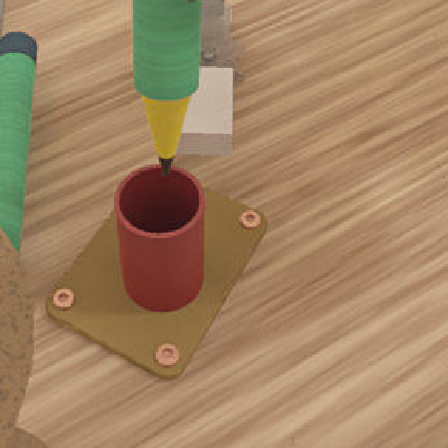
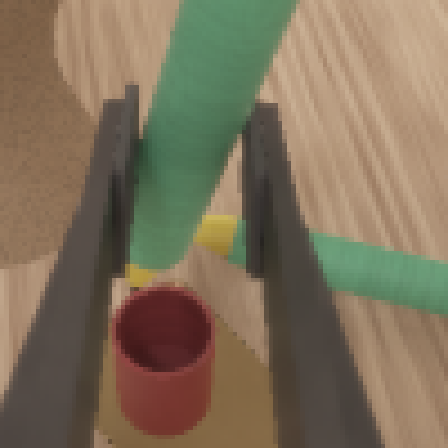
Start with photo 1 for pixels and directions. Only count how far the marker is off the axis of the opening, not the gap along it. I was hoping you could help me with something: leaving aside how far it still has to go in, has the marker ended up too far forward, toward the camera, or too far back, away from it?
forward

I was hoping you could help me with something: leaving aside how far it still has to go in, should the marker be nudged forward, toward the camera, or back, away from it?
back

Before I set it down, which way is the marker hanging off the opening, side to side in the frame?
Right

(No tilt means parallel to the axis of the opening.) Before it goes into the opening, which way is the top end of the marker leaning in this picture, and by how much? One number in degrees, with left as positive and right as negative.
-2°

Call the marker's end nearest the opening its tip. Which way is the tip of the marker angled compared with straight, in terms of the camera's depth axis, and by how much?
Toward the camera, 12°

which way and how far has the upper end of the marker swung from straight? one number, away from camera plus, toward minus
+12°
